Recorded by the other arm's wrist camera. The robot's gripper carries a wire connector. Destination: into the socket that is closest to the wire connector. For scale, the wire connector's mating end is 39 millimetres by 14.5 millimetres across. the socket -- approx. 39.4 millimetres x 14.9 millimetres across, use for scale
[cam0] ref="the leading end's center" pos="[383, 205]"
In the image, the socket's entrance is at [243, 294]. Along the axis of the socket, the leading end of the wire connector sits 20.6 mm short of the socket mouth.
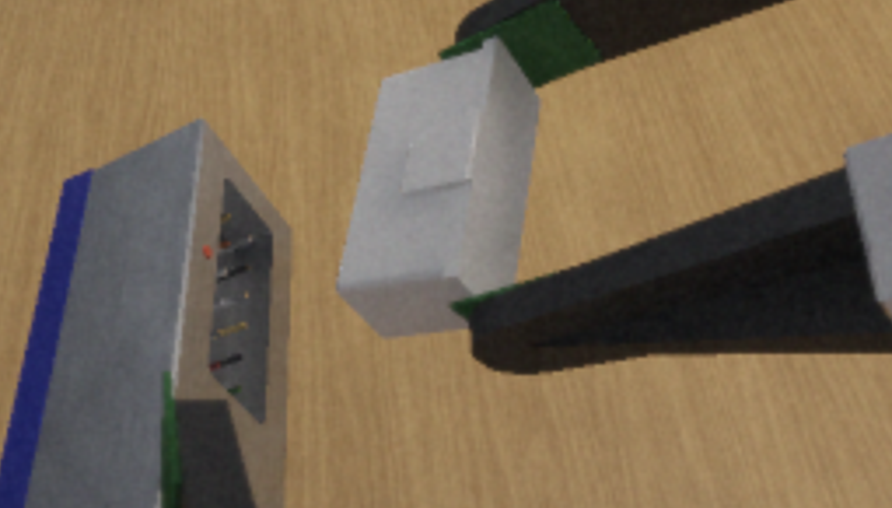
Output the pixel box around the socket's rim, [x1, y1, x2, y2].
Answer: [207, 173, 273, 429]
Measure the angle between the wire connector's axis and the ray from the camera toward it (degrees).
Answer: 61
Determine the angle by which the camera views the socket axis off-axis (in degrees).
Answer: 66
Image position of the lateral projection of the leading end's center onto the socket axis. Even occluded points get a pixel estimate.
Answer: [370, 246]
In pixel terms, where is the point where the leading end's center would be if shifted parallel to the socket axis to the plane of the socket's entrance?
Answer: [264, 253]
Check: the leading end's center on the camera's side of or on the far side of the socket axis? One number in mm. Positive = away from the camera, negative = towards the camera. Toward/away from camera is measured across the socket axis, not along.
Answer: 13
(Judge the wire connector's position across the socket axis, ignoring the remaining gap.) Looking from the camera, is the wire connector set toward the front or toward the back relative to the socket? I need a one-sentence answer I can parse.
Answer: It is set toward the back.
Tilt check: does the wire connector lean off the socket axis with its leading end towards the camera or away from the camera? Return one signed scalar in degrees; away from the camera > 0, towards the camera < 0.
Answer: 13
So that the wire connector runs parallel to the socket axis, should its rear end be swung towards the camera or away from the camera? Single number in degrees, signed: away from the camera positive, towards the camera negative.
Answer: 13
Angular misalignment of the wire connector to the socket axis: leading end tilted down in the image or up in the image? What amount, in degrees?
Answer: 9° up
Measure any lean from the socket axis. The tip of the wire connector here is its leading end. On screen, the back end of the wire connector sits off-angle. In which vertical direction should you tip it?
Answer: Up
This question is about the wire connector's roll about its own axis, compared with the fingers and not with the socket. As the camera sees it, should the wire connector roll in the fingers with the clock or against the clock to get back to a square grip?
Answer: against the clock
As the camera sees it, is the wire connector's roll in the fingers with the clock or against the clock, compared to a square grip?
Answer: with the clock
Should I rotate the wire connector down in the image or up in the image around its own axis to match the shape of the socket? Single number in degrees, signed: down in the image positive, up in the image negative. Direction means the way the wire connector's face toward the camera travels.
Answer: -5
